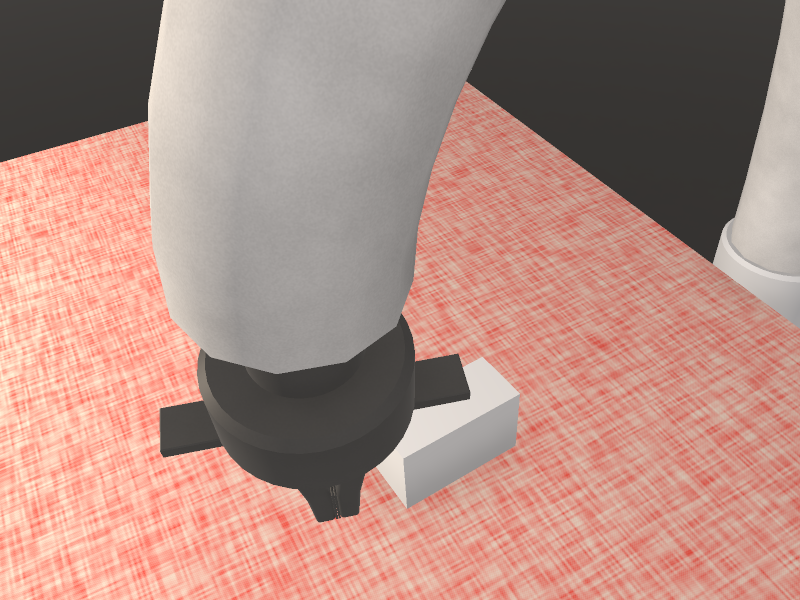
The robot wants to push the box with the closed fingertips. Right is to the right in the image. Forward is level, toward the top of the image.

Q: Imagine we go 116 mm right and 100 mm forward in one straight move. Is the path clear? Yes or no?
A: Yes
